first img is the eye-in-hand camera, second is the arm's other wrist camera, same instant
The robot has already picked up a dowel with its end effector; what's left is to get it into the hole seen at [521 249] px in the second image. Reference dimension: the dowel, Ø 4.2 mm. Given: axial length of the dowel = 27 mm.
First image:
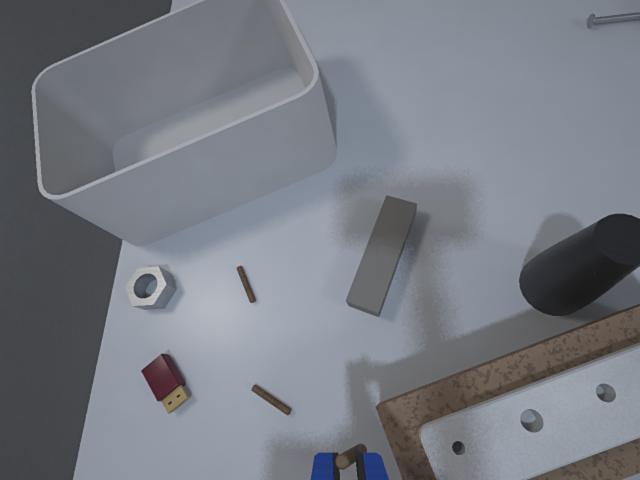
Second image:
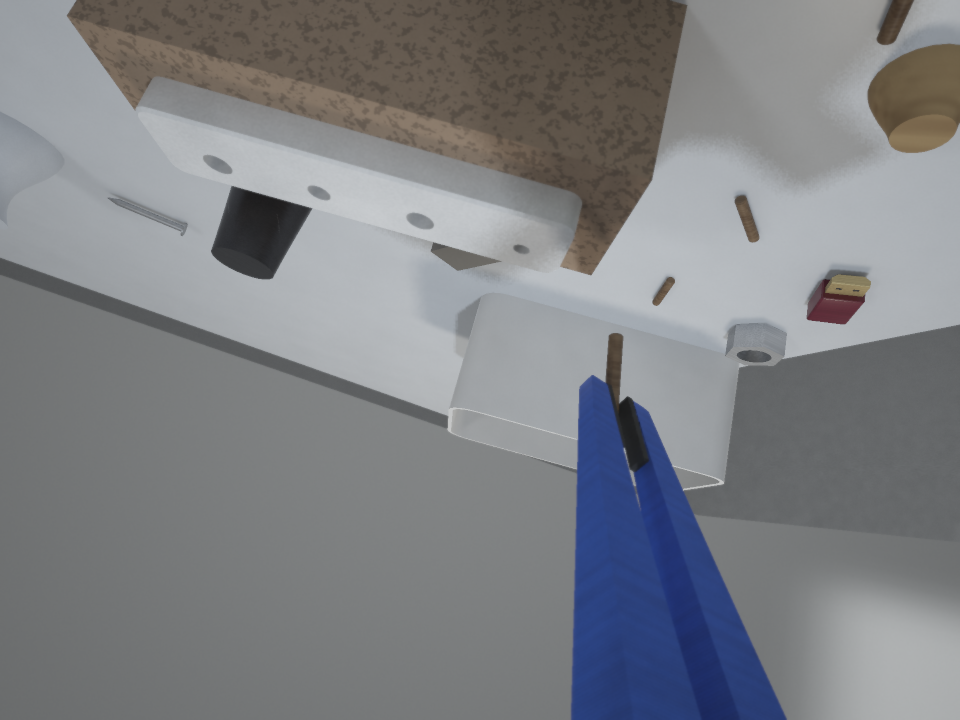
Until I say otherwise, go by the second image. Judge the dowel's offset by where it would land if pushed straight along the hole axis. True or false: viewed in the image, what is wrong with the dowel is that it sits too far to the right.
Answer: True
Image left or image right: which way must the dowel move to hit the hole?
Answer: Image left
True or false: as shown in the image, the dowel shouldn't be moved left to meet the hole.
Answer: False
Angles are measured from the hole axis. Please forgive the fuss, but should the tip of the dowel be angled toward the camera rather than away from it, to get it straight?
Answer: No
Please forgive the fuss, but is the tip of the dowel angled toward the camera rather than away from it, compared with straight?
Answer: Yes
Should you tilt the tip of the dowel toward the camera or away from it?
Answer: away
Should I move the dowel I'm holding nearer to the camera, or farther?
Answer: I should move it nearer.
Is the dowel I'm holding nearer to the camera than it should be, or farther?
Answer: It's farther than it should be.
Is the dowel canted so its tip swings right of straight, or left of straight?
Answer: Left
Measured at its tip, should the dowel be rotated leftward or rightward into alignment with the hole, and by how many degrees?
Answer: Rightward, 8°
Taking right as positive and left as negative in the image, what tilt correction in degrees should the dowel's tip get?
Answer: 8°
